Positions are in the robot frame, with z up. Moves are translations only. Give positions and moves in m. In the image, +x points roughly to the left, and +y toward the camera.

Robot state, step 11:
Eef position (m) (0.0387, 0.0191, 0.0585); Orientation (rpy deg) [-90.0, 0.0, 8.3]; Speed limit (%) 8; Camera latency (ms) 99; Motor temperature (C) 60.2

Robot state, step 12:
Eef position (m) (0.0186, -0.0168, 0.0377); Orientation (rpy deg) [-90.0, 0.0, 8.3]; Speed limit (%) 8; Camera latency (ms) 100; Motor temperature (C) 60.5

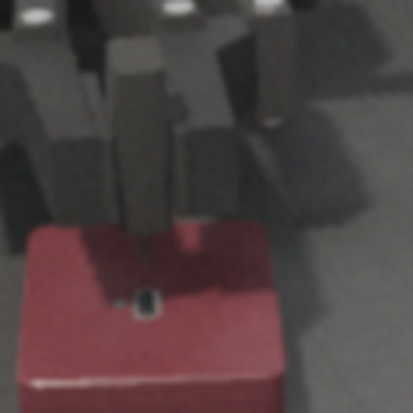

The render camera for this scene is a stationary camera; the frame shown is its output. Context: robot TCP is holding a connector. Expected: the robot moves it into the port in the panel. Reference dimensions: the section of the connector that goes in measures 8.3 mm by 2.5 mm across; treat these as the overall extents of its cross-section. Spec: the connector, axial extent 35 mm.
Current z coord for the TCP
0.0377
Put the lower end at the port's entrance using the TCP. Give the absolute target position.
(0.0186, -0.0156, 0.0288)
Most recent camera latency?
100 ms
